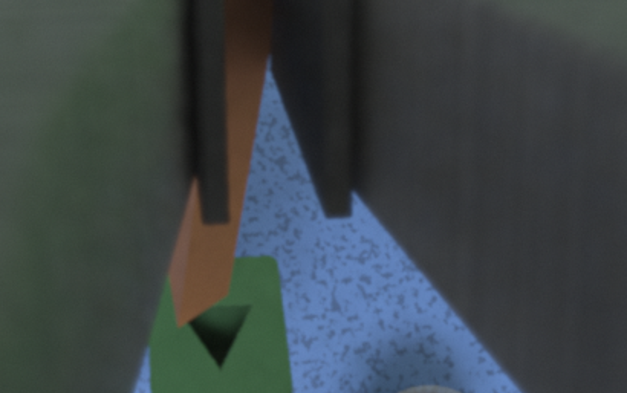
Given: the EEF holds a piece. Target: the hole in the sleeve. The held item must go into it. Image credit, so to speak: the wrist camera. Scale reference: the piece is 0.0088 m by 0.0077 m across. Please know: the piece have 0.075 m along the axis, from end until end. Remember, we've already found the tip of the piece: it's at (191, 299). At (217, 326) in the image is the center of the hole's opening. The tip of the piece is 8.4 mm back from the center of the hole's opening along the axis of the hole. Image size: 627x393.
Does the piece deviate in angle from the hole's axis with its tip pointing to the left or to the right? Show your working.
Tip at (191, 299)
50 mm back along its center line: (229, 29)
If it were straight, that would be at (191, 76)
The difference has a component of 37.4 px to the right
At about 9.29 px/mm, that's 37.4 / 9.29 = 4.0 mm
Its back end leans asin(4.0 / 50) = 5° that way, so its tip points to the left
=> left
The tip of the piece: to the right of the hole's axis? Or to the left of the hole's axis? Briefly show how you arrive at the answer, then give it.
Tip at (191, 299), hole at (217, 326)
Gap along the axis ≈ 8.4 mm
Pushed straight in, it lands at (191, 327)
Its miss has a component of 25.7 px to the left
Scale that way ≈ 7.0 px/mm
Offset = 25.7 / 7.0 = 3.7 mm
=> left
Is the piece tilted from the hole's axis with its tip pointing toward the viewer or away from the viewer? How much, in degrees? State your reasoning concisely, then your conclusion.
If it were straight, the piece would be seen about 27° from end-on
It's seen about 35° from end-on
Its back end leans 35 - 27 = 8° away from the viewer, so its tip points toward the viewer
=> 8° toward
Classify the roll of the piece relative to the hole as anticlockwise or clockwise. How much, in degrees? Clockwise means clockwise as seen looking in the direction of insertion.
24° clockwise
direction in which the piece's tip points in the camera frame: [-0.08, 0.78, 0.62]
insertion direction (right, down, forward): [0.00, 0.69, 0.72]
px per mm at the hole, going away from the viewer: 6.6
